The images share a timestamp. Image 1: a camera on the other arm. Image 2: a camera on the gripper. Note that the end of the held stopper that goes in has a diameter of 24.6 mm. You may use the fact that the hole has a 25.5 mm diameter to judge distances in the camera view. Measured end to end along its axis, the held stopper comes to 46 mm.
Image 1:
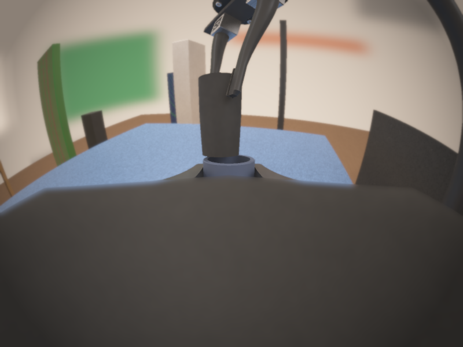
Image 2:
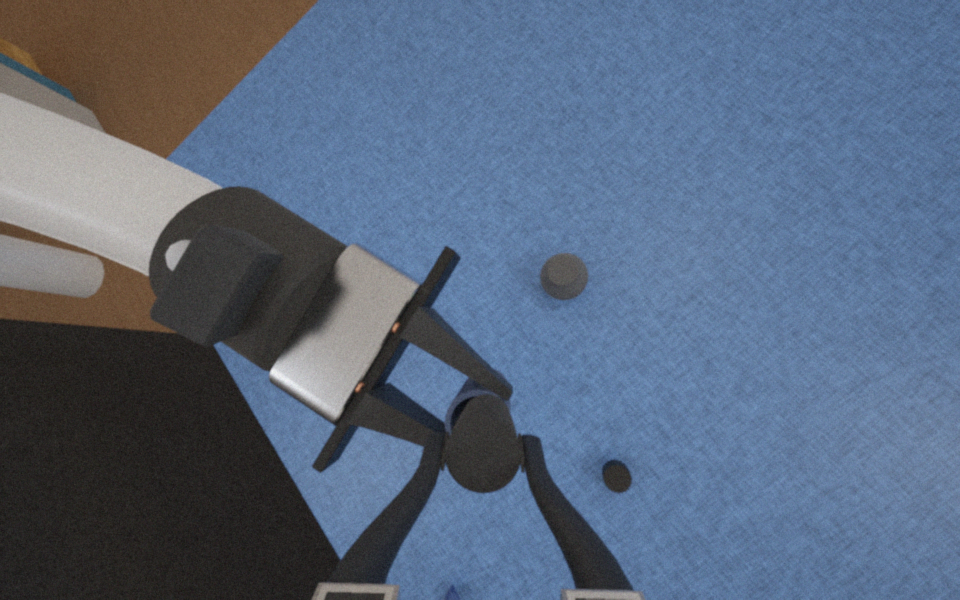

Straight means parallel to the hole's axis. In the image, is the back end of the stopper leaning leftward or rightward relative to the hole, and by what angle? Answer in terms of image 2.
Rightward, 2°
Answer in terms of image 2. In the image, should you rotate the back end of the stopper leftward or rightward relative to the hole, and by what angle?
Leftward, 2°
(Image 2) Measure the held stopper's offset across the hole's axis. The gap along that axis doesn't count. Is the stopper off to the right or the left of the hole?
It's off to the right.
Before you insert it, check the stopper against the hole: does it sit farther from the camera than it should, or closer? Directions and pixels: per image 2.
Closer
